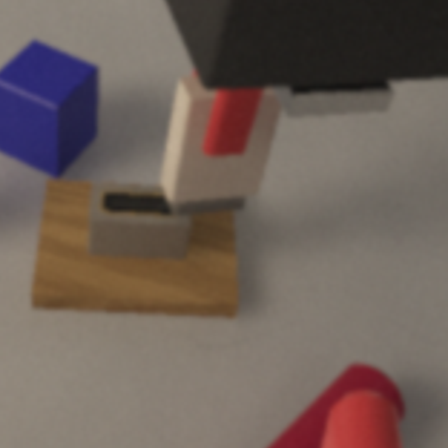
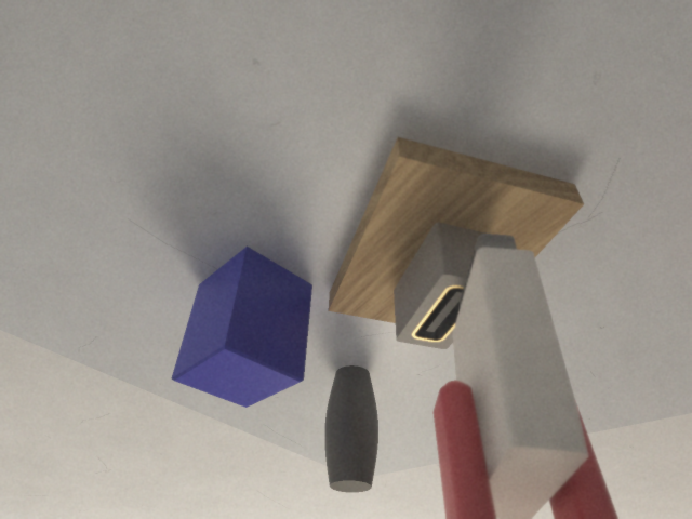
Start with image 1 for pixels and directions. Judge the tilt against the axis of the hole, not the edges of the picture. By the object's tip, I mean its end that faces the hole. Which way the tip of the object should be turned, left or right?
It should be turned to the right.

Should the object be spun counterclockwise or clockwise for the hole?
Clockwise

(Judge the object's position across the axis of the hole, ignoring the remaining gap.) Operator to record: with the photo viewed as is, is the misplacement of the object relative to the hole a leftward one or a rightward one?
Rightward

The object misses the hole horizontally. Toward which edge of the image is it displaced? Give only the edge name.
right

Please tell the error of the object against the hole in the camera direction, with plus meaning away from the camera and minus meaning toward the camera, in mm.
+1.5 mm

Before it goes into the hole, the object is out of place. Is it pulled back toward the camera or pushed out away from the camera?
Pushed out

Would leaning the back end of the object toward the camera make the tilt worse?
No

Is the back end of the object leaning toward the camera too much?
No
